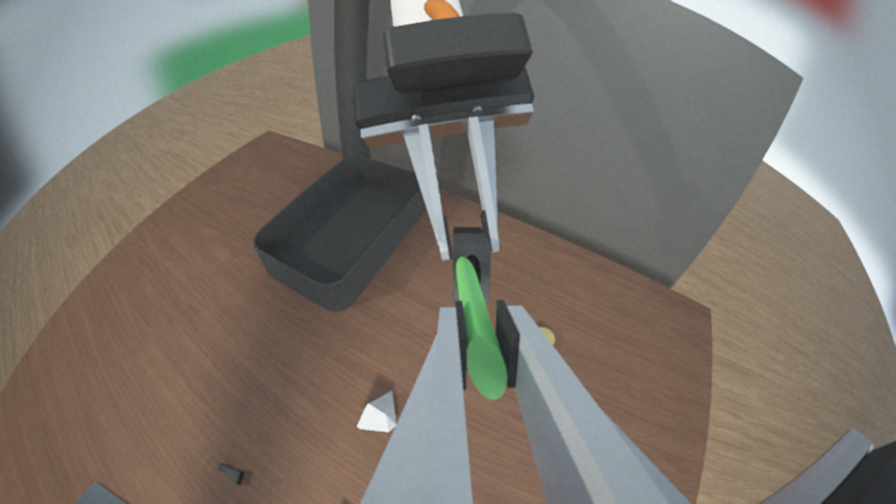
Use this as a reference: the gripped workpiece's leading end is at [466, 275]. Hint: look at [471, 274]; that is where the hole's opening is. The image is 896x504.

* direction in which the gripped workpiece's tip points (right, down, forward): [-0.01, -0.20, 0.98]
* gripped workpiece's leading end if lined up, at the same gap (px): [472, 275]
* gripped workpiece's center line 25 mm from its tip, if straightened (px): [469, 294]
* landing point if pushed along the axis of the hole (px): [466, 274]
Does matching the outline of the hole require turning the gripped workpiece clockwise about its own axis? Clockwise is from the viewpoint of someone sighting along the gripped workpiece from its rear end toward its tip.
yes
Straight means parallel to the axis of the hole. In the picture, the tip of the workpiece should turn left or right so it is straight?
right
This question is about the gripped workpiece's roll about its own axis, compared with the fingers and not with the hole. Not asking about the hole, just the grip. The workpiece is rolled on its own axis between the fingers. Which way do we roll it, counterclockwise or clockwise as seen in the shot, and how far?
Clockwise, 16.8°
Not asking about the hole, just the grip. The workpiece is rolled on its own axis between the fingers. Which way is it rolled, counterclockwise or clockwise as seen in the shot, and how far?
Counterclockwise, 16.8°
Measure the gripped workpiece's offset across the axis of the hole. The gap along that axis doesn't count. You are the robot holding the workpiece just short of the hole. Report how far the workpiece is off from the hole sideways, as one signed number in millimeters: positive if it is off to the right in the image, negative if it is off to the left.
-2.3 mm
